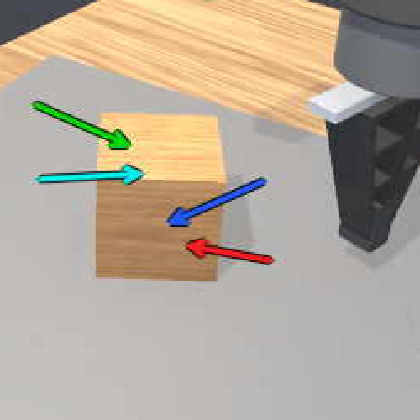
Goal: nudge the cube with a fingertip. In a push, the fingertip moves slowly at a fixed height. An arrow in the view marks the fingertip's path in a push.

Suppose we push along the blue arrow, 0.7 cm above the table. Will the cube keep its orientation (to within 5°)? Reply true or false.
false
